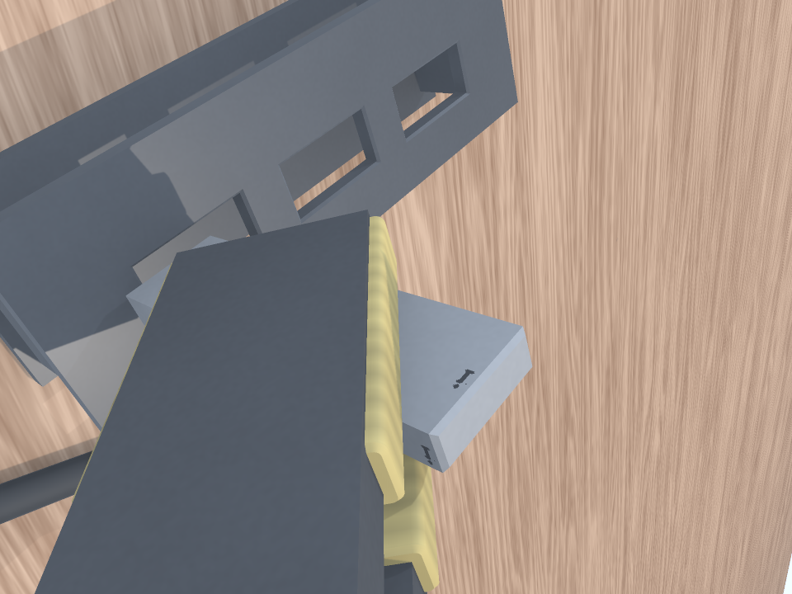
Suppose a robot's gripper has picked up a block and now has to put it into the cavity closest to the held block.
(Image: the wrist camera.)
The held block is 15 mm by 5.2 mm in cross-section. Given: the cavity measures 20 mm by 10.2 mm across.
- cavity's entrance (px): (205, 257)
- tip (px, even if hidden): (175, 278)
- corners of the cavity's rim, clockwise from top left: (134, 267), (241, 193), (265, 247), (167, 323)
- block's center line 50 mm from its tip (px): (447, 382)
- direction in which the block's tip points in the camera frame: [-0.73, -0.22, 0.65]
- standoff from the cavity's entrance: 1.2 mm
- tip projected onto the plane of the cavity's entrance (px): (171, 276)

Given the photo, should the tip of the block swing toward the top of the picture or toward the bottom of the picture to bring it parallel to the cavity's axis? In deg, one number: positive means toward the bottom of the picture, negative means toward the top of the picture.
-0.9

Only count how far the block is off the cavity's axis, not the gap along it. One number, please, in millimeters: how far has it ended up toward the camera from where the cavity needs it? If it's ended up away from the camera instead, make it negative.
+4.0 mm

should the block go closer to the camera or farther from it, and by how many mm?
farther from the camera, 4.0 mm

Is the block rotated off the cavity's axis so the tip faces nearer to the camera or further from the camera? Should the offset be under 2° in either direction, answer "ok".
ok

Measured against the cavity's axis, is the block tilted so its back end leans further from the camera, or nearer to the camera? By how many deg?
nearer, 1.3°

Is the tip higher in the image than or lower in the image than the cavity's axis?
lower

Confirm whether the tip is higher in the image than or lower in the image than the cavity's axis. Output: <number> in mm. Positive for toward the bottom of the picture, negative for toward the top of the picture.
+4.5

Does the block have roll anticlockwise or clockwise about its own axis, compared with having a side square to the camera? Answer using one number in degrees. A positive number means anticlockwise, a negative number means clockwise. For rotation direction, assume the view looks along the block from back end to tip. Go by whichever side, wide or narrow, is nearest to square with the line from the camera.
-35.1

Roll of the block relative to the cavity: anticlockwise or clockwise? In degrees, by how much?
0.0°
